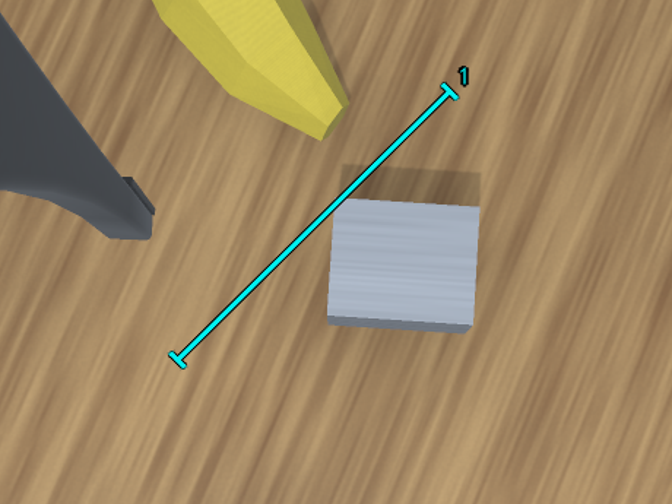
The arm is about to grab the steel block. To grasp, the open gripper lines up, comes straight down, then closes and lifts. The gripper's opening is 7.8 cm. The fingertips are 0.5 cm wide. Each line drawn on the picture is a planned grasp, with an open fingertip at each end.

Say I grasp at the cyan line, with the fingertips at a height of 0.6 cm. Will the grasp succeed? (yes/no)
no
